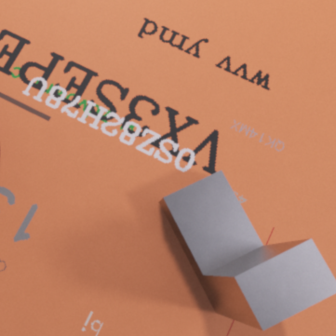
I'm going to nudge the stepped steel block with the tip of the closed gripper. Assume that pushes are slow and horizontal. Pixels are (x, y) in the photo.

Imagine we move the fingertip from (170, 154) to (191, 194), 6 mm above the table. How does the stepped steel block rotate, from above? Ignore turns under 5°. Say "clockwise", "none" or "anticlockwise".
none

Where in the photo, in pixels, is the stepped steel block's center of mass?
(239, 259)
